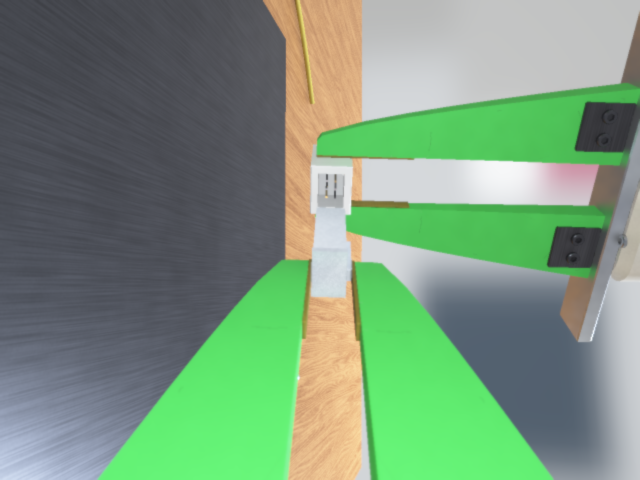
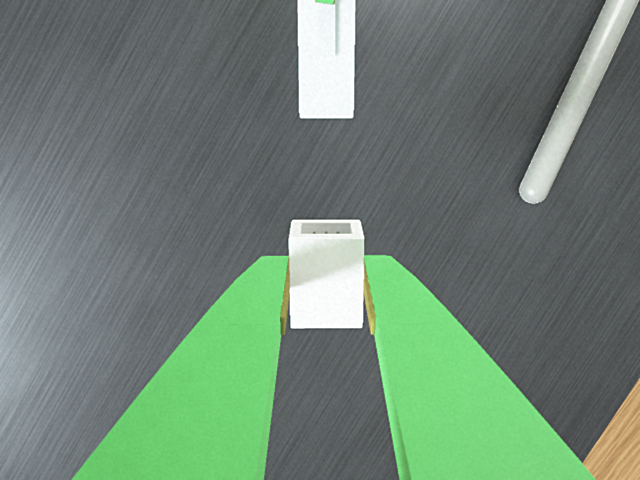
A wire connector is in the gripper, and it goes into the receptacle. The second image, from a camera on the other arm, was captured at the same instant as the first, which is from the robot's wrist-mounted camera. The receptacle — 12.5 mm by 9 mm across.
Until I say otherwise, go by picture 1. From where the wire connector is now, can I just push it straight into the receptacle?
Yes. It's lined up and straight, so slide it straight in.

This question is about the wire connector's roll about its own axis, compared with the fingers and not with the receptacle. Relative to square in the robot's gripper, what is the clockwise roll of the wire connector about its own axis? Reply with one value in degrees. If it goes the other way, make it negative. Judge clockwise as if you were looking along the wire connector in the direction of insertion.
0
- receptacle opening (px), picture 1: x=330, y=191
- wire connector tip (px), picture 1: x=330, y=225
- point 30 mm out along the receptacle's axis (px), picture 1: x=330, y=229
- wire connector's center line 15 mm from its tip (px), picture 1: x=329, y=249
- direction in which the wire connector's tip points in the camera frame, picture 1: [0.02, -0.45, 0.89]
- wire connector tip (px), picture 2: x=326, y=115
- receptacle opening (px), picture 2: x=326, y=228
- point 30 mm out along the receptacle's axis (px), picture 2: x=326, y=104
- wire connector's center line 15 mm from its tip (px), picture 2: x=326, y=47
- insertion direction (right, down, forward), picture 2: [0.00, 0.95, 0.32]
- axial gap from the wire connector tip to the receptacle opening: 27.4 mm
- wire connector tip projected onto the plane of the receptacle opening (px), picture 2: x=326, y=228
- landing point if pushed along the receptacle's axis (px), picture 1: x=330, y=191
